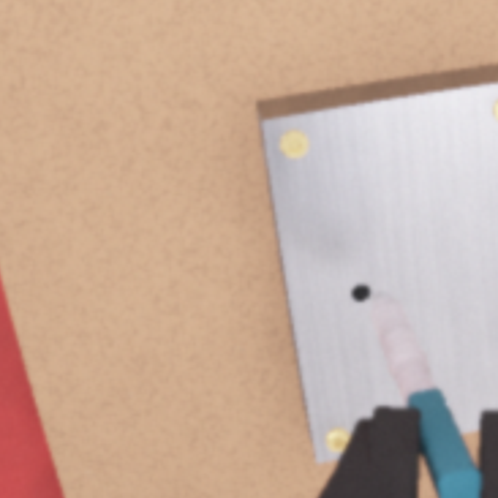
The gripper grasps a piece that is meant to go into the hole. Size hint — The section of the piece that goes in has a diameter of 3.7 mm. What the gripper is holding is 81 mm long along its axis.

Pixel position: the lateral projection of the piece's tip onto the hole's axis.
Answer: (375, 327)

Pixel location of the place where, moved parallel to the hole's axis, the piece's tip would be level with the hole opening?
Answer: (366, 266)

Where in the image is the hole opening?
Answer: (361, 293)

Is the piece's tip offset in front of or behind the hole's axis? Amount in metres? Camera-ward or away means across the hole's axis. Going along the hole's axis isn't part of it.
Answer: In front, 0.005 m

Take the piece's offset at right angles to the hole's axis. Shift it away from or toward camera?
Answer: Away

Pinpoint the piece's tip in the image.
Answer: (381, 299)

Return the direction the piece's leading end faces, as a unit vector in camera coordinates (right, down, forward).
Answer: [-0.19, -0.32, 0.93]

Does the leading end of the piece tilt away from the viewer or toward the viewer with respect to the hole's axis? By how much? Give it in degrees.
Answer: Away, 8°

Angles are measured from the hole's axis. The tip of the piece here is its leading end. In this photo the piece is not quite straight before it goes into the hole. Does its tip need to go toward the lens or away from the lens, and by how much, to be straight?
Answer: Toward the lens, 8°

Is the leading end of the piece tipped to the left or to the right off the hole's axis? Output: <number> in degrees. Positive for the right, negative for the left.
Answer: 1

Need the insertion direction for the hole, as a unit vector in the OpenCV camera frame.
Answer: [-0.26, -0.43, 0.86]

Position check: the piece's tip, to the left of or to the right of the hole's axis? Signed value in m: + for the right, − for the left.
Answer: 0.003

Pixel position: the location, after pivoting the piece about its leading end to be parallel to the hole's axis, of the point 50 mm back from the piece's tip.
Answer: (445, 435)

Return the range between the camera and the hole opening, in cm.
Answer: 23.9 cm
